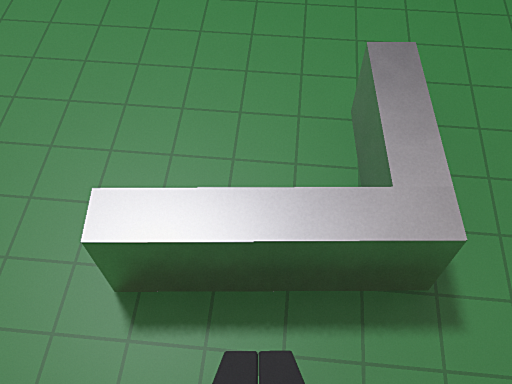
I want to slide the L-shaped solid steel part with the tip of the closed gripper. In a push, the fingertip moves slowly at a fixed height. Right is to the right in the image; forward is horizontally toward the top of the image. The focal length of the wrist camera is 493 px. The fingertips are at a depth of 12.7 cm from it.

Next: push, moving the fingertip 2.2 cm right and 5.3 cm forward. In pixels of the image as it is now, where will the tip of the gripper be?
[328, 205]

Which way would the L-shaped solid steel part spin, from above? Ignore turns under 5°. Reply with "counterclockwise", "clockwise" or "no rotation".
no rotation

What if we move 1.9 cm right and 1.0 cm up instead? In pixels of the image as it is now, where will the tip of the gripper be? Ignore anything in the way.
[337, 371]

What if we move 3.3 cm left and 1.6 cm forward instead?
[138, 321]
